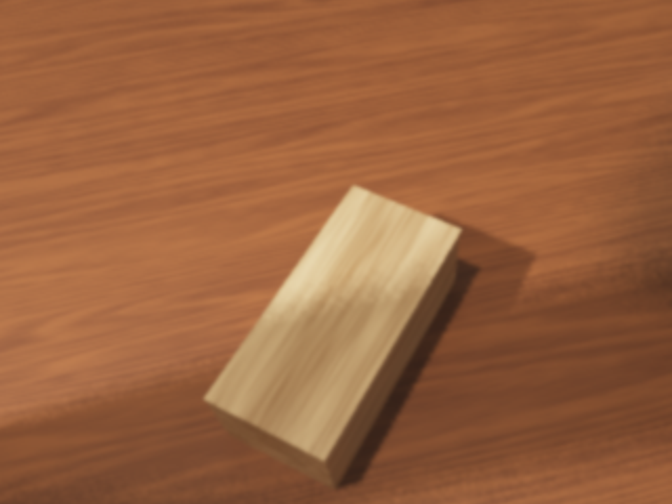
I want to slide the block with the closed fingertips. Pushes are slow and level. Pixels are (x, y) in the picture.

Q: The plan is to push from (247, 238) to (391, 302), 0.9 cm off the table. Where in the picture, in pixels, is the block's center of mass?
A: (344, 333)

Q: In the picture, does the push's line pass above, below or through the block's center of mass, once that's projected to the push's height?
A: Above it

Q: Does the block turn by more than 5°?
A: Yes.
